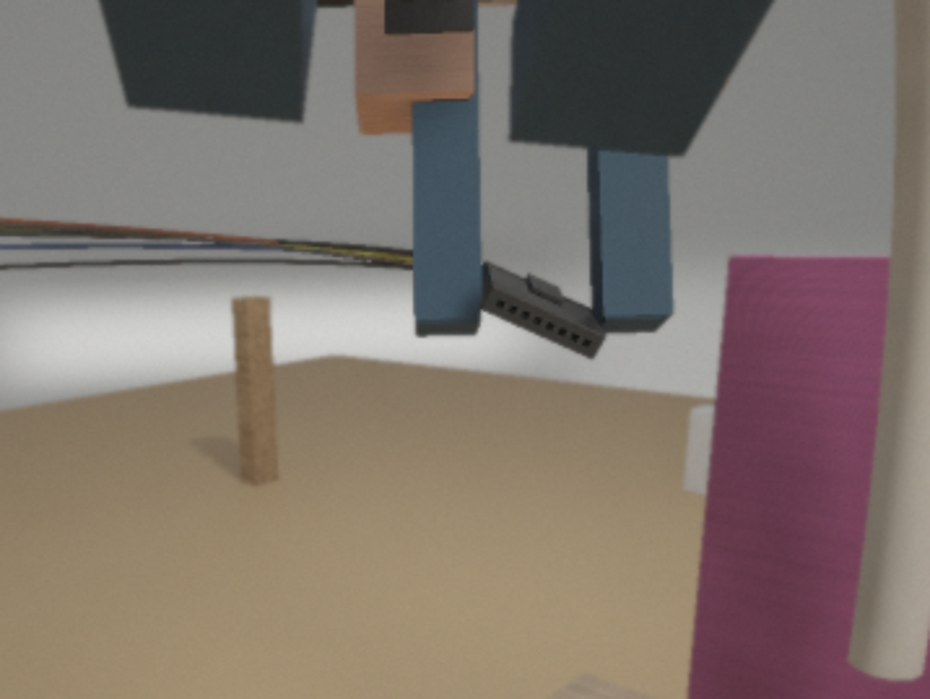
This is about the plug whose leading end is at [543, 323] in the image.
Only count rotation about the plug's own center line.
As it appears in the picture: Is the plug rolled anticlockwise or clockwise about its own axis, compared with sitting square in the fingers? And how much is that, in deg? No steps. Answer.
Clockwise, 25°
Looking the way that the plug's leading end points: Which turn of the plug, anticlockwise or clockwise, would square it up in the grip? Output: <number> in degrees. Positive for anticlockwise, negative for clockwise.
-25
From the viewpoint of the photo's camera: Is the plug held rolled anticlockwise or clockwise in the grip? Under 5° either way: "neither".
Clockwise
